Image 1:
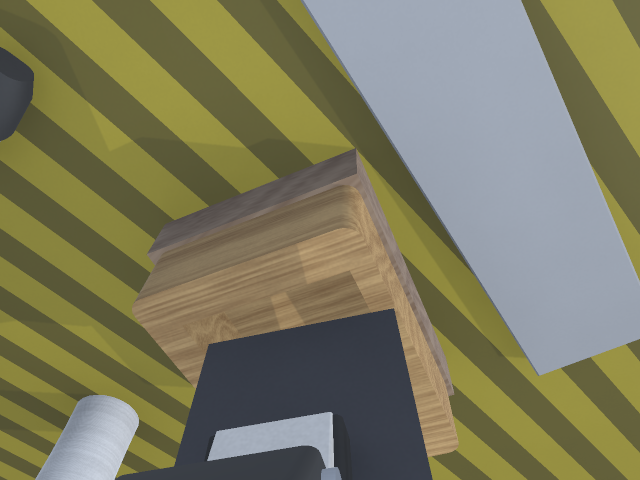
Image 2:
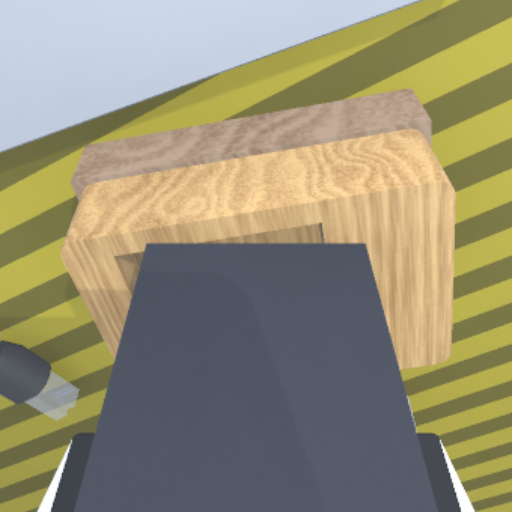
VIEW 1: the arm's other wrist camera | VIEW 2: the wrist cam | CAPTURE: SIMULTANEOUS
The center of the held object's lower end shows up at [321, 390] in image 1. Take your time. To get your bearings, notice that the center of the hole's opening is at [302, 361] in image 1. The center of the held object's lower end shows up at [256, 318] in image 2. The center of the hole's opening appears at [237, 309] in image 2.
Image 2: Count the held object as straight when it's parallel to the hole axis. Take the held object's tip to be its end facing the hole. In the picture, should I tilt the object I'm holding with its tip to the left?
Yes

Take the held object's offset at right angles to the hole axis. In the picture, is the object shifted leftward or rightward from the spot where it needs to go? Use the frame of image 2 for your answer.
It's shifted rightward.

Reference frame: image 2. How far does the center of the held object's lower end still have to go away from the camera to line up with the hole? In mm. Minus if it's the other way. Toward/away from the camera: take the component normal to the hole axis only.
4.5

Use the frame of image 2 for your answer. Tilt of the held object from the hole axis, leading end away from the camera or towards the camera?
away

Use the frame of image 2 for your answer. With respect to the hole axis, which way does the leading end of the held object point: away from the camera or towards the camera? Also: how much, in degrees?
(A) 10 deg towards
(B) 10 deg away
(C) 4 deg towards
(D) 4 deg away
D

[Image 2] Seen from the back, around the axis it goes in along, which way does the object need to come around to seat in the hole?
Counterclockwise
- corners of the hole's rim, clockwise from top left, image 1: [182, 325], [349, 270], [413, 395], [265, 432]
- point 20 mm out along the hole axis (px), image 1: [295, 429]
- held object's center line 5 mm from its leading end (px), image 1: [321, 406]
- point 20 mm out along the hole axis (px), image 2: [238, 387]
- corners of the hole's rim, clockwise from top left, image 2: [114, 256], [321, 222], [341, 355], [169, 380]
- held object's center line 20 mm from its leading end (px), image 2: [255, 400]
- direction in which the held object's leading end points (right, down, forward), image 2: [0.00, -0.50, 0.87]
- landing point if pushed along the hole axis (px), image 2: [254, 296]
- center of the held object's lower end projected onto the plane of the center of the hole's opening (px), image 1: [322, 370]
